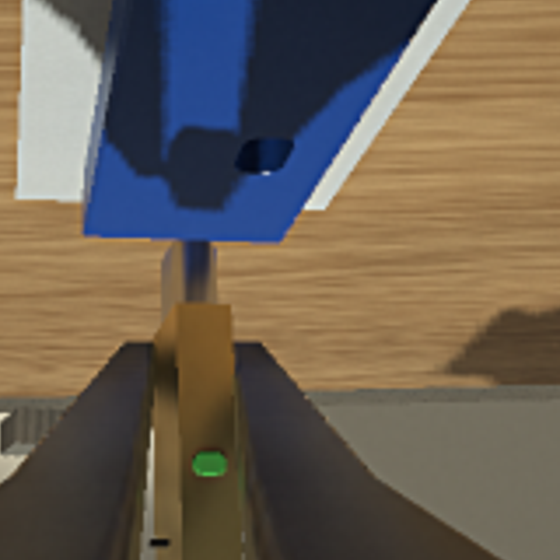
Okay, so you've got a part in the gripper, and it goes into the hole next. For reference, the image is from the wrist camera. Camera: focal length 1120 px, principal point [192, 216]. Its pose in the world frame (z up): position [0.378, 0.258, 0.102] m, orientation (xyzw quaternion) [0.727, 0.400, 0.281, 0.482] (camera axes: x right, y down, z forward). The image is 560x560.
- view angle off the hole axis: 65°
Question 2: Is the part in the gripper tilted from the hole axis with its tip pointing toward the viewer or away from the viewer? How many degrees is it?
away, 1°
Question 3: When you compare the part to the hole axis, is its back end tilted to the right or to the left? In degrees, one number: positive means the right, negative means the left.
0
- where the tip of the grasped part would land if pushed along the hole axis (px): [184, 125]
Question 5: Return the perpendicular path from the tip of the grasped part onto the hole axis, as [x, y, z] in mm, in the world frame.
[12.3, 3.5, 0.0]
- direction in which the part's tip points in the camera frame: [-0.03, -0.92, 0.39]
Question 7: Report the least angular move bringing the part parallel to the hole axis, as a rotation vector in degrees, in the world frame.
[1, 1, 0]
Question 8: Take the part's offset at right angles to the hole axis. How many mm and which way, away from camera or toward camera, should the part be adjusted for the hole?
9.1 mm away from the camera.
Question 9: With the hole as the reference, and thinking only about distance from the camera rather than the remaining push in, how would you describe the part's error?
Closer to the camera than the target
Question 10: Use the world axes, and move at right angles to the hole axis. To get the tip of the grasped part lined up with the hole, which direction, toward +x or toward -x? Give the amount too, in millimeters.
+x, 12.3 mm
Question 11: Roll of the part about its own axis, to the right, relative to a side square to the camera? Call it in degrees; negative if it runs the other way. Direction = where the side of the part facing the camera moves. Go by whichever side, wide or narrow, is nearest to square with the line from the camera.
13
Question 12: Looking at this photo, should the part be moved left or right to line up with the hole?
It should be moved right.
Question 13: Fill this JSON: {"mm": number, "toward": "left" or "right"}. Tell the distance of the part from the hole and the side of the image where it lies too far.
{"mm": 9.0, "toward": "left"}
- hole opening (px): [264, 156]
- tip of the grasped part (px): [187, 253]
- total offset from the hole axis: 12.8 mm
